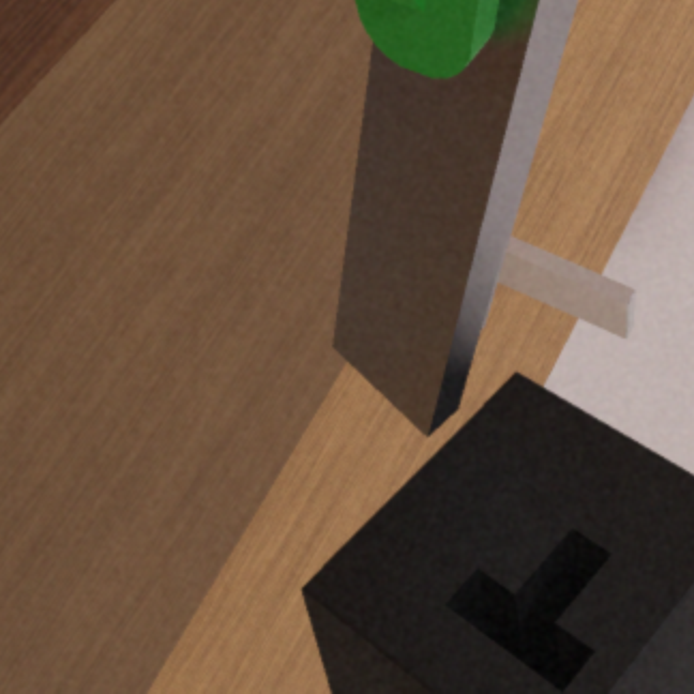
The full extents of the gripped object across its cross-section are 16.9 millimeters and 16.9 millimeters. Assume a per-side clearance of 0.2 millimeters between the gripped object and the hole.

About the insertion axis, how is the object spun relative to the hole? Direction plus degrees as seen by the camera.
CW 2°
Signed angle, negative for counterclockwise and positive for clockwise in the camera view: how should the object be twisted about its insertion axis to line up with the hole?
-2°
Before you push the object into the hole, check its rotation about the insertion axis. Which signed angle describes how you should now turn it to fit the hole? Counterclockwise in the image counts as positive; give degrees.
+2°
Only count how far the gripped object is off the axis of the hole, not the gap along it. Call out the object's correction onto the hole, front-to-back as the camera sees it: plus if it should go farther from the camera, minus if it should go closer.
-28 mm
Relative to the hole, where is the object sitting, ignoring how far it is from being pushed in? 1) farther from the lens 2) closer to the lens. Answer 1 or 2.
1
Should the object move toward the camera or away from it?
toward
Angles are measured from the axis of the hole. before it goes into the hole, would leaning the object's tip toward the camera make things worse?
no
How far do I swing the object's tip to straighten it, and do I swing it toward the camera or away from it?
14°, toward the camera
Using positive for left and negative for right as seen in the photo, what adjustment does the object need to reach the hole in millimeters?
-11 mm
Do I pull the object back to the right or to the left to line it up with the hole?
right
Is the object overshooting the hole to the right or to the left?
left
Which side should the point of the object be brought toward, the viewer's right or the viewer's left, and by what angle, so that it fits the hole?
The viewer's right, 12°
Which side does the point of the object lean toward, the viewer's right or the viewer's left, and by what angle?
The viewer's left, 12°
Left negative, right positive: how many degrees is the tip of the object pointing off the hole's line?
-12°
